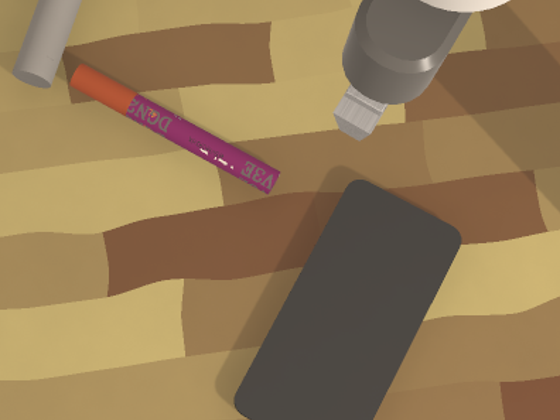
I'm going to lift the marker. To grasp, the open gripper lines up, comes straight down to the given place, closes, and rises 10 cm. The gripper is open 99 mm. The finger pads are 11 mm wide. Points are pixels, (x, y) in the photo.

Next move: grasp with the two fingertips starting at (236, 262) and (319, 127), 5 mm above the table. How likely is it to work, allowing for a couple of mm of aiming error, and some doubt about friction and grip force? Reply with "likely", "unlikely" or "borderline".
borderline
